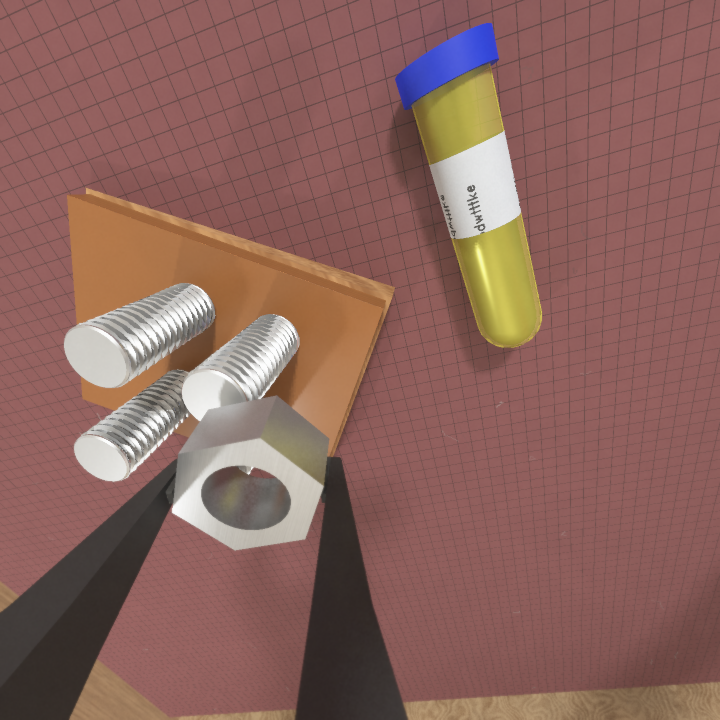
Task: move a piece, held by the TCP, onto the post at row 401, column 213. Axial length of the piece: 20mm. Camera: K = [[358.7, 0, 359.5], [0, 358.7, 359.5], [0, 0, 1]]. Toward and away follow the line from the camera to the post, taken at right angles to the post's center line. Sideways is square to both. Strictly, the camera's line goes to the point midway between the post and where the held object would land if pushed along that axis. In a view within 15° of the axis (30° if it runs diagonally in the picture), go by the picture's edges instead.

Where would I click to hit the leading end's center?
[264, 450]
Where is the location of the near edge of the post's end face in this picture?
[227, 380]
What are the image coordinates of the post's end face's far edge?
[199, 421]
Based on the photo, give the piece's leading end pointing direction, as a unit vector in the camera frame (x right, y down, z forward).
[0.00, -0.44, 0.90]
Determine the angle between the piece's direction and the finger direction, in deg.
0
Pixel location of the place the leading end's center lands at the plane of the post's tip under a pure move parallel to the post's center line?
[269, 441]
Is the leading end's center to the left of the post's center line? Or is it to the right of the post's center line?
Right
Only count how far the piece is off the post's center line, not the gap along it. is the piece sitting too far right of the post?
yes
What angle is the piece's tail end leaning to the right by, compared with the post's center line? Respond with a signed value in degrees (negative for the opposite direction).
7
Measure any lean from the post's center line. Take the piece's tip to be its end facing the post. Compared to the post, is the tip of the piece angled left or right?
Left.
